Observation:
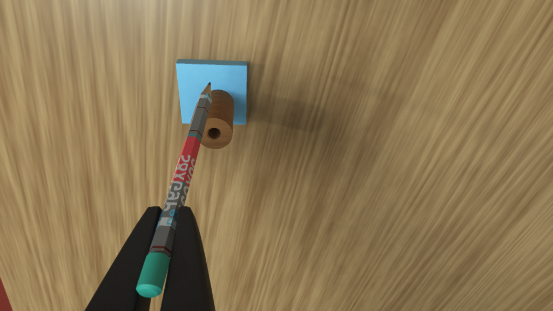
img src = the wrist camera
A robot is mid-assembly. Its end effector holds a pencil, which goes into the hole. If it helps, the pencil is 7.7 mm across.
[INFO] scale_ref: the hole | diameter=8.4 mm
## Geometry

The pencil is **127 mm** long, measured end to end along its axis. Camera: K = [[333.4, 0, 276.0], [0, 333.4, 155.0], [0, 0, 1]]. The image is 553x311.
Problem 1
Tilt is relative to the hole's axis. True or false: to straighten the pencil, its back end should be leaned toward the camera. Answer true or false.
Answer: true
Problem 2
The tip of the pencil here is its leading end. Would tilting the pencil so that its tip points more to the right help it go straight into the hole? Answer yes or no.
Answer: no
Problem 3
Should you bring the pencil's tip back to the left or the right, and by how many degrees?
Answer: The left, 2.3°
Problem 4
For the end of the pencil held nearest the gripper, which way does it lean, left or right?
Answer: left
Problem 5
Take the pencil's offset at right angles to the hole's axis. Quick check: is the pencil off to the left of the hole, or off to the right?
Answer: It's off to the left.
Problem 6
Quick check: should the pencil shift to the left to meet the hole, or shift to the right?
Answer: It should shift to the right.
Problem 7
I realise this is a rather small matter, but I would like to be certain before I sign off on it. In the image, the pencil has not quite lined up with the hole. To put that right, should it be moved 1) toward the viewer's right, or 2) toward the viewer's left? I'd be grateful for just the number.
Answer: 1
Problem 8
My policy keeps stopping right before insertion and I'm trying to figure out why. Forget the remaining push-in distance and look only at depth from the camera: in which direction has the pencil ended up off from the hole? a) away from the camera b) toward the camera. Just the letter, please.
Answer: b
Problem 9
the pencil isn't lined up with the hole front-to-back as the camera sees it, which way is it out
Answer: forward, toward the camera
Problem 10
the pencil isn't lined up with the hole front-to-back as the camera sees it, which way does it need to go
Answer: back, away from the camera
